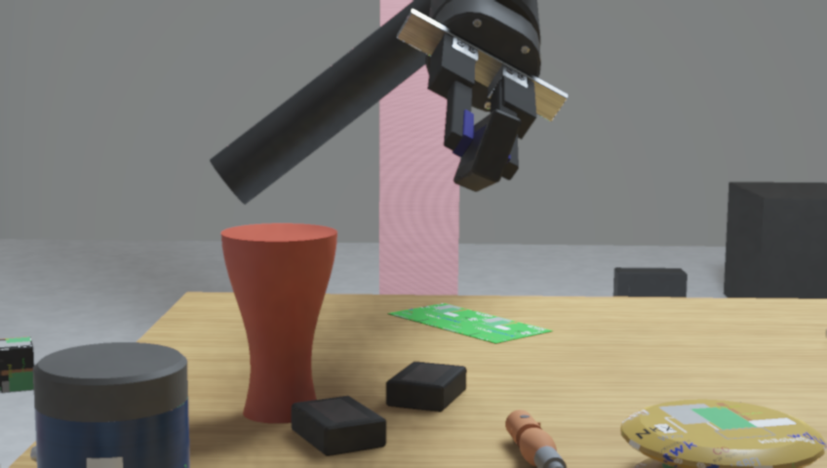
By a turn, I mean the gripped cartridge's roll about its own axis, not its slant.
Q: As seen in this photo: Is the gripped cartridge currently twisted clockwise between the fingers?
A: No

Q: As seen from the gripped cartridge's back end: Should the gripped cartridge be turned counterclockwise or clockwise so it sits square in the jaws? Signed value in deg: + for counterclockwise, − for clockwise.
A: 5
